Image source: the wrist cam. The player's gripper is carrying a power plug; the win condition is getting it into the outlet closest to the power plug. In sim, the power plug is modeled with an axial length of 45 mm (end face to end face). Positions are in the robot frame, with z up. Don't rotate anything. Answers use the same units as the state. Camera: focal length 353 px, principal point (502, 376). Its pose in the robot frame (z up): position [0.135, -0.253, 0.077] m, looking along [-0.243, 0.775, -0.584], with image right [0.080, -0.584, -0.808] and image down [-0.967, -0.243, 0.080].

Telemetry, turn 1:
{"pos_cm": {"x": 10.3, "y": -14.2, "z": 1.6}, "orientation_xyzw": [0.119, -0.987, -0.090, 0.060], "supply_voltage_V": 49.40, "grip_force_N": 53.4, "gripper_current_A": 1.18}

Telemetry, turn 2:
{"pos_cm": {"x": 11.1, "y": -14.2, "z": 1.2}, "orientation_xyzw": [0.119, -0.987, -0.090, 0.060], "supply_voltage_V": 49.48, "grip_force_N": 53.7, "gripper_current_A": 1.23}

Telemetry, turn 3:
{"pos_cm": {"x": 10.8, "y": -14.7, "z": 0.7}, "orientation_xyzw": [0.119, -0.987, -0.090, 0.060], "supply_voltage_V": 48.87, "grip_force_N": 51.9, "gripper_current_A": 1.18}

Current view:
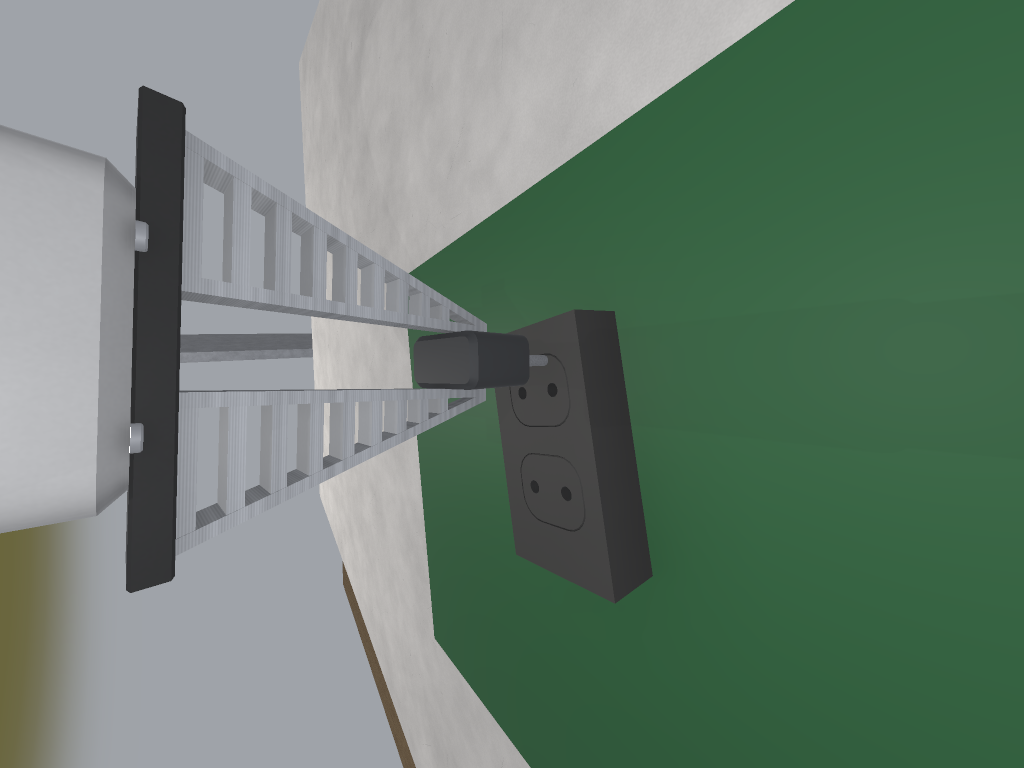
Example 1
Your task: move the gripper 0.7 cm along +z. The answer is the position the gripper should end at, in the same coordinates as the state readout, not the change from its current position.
{"x": 10.8, "y": -14.7, "z": 1.4}
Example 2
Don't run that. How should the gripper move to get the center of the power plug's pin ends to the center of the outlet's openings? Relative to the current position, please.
{"x": -1.2, "y": -0.6, "z": -0.2}
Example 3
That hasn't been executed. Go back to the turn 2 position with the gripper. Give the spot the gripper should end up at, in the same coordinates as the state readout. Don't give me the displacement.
{"x": 11.1, "y": -14.2, "z": 1.2}
